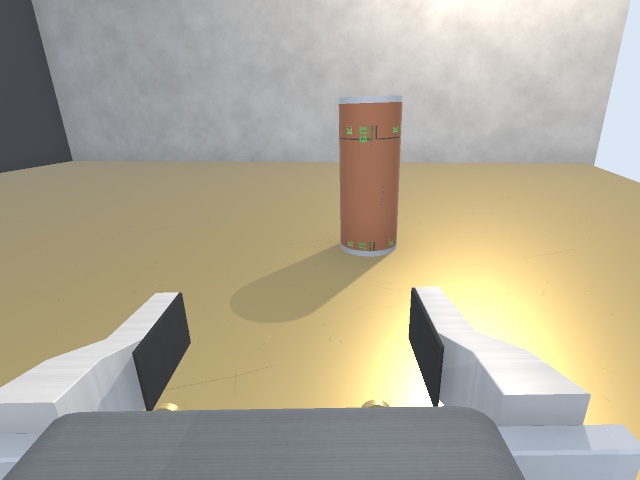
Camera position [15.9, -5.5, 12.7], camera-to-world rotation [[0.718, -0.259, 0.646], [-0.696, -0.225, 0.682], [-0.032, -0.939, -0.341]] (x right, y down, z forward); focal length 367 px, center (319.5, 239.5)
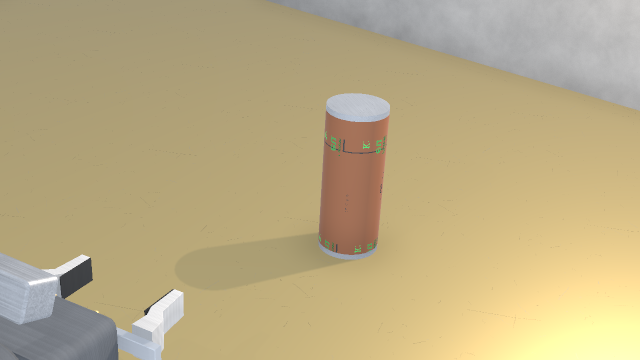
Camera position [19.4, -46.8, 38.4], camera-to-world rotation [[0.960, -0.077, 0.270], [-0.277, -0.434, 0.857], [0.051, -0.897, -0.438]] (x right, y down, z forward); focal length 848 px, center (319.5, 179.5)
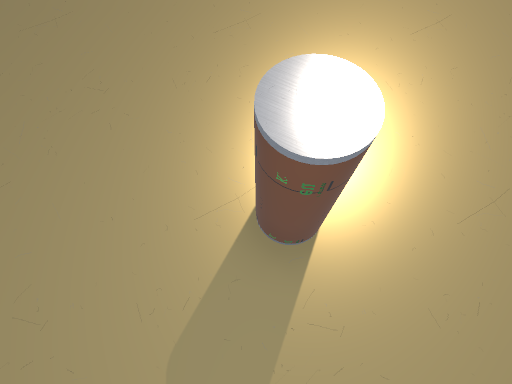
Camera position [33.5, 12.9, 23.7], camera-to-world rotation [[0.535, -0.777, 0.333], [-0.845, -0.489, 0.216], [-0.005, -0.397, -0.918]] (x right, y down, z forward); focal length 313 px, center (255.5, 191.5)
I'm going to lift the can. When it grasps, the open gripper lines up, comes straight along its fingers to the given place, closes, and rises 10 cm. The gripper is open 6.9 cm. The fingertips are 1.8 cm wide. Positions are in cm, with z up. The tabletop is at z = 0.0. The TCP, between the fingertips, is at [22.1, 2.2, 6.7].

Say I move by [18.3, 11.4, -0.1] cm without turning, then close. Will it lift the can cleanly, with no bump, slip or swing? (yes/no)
no

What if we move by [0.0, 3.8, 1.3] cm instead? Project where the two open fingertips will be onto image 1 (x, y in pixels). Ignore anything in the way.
[135, 249] and [321, 244]

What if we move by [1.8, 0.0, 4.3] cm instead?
[222, 172] and [451, 165]

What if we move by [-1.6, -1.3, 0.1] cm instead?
[148, 358] and [418, 353]

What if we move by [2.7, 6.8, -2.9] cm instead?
[186, 297] and [321, 294]

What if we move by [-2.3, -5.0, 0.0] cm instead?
[190, 473] and [584, 468]

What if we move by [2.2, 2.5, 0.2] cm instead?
[210, 267] and [386, 263]

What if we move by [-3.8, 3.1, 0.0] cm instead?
[22, 329] and [250, 324]

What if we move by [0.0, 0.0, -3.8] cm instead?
[204, 414] and [403, 411]
